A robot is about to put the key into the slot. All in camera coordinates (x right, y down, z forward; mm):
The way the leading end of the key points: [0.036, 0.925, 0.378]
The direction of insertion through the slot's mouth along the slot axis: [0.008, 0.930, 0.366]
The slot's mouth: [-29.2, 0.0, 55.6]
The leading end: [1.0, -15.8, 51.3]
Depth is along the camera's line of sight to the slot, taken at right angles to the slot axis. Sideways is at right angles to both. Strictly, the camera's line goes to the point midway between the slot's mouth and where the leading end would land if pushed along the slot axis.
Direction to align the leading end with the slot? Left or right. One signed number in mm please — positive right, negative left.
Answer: -29.7

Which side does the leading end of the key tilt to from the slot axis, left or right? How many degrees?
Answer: right, 1.8°

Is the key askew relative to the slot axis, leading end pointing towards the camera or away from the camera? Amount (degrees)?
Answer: away, 0.3°
